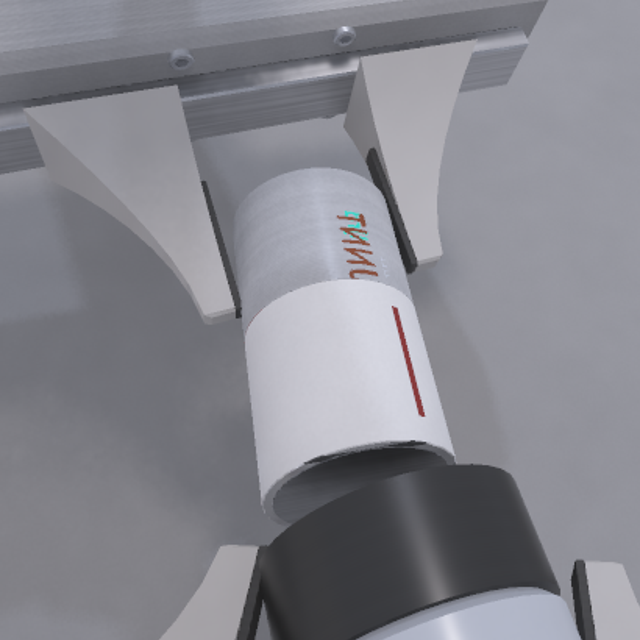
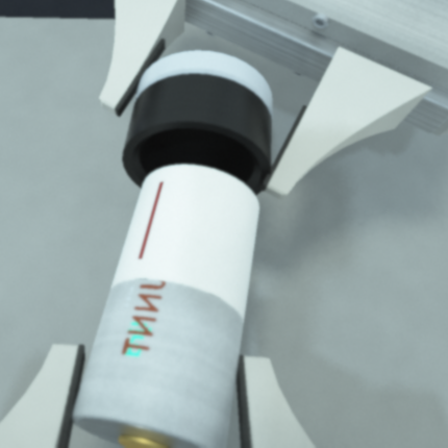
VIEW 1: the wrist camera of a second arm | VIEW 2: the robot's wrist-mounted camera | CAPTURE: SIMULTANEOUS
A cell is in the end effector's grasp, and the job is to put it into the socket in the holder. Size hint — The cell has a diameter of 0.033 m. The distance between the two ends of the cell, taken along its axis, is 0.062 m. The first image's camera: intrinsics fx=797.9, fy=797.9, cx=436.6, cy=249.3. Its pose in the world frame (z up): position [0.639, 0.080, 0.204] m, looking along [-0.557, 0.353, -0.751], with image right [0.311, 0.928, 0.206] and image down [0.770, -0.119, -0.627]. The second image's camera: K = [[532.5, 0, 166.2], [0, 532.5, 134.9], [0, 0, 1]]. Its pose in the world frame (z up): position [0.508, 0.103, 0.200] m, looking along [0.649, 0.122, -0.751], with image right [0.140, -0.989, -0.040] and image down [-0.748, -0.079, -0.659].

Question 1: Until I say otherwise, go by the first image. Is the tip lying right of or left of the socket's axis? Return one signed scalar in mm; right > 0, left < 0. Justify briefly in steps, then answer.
Tip at (362, 490), socket at (392, 532)
Gap along the axis ≈ 8.8 mm
Pushed straight in, it lands at (377, 540)
Its miss has a component of 17.1 px left
Scale that way ≈ 6.32 px/mm
Offset = 17.1 / 6.32 = 2.7 mm
Final answer: -2.7
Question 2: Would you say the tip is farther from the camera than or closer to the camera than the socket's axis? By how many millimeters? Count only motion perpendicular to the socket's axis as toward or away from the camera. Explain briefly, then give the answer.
The first image: tip at (362, 490), socket at (392, 532)
The second image: tip at (200, 199), socket at (195, 169)
Let g be the gap along the axis, d the offset away from the first image's camera, and s the offset to the right in the first image
s ≈ -2.7 mm
In the first image it looks 7.9 mm out along the axis: 0.95 g - 0.33 d = 7.9
In the second image it looks 8.2 mm out along the axis: 0.82 g + 0.56 d - 0.1 s = 8.2
Solving: g = 8.8 mm, d = 1.3 mm
Final answer: Farther, 1.3 mm
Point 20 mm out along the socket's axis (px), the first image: (359, 424)
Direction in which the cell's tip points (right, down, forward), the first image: [0.24, 0.76, -0.61]
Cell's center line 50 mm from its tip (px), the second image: (158, 387)
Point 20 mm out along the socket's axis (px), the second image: (187, 231)
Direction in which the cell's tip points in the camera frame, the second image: [0.22, -0.76, 0.61]
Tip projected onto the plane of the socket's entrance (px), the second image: (203, 173)
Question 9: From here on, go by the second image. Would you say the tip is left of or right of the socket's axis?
Right
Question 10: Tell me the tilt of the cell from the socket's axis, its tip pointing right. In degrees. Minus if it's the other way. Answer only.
5
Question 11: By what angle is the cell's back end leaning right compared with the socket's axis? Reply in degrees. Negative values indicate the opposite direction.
-5
